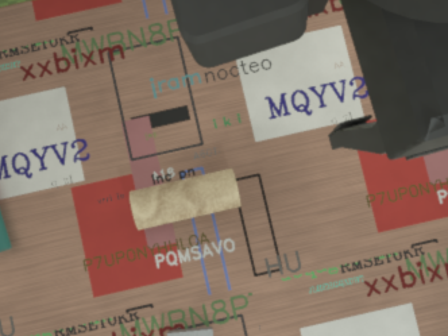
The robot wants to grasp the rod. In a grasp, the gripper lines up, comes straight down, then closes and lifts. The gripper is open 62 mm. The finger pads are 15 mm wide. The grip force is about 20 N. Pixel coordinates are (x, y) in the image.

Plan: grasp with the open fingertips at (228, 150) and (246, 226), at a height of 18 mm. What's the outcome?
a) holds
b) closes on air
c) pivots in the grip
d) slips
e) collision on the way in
a
